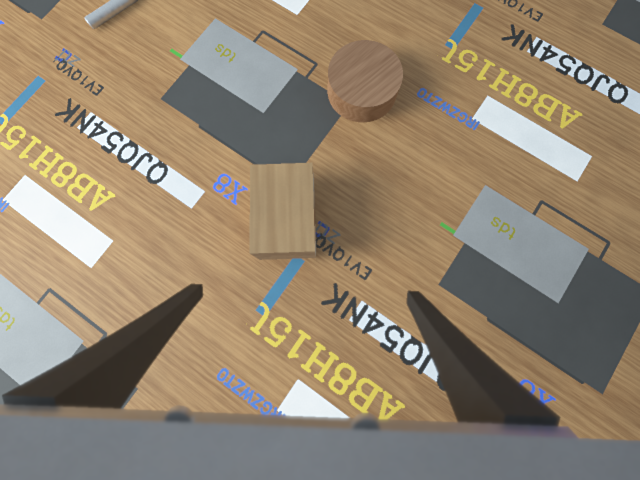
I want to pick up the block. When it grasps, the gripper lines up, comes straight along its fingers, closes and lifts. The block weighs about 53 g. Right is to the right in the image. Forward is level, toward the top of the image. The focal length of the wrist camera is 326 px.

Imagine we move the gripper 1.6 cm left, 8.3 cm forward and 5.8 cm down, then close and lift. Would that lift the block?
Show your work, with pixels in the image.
Open fingertips: (219, 165) and (355, 169)
Their height above the table: 3.9 cm
Way in: clear.
Between the pads: nothing. They close 0.4 cm short of it.
Answer: No

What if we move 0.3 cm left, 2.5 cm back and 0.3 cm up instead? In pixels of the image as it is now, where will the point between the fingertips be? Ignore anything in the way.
(295, 352)

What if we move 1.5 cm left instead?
(269, 293)

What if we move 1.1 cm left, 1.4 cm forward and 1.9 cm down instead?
(284, 265)

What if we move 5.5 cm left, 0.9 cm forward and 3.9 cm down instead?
(210, 278)
